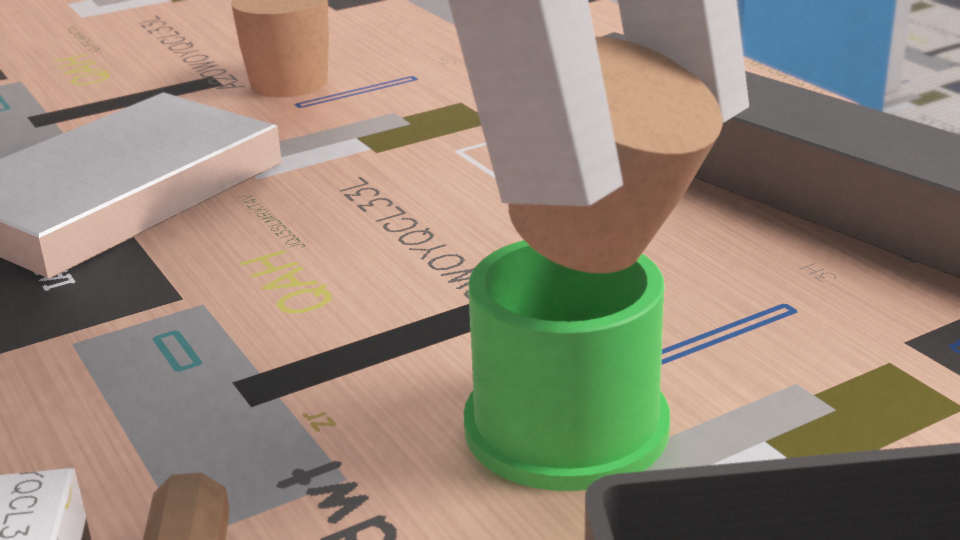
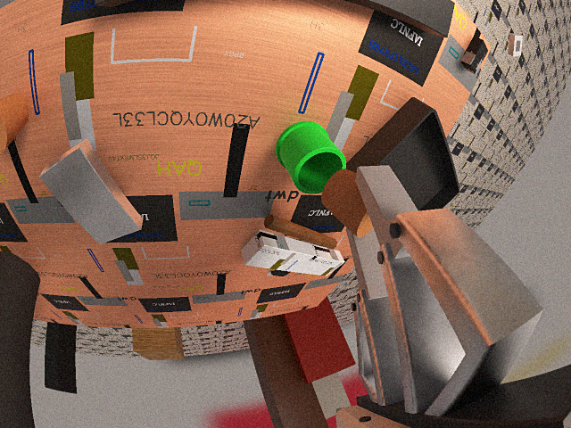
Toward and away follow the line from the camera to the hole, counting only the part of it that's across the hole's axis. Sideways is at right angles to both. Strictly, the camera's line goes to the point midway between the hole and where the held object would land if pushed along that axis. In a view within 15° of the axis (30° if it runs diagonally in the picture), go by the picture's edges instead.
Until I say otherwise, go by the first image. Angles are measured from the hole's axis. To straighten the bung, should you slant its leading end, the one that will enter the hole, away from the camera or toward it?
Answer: toward
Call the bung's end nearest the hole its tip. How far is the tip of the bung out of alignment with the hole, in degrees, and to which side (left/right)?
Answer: 18 degrees, left
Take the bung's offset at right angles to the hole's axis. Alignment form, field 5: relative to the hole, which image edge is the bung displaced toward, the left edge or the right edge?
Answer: Right edge
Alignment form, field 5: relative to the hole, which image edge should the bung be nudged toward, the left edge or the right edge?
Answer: Left edge
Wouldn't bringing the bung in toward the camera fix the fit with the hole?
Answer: No
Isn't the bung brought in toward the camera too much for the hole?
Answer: Yes
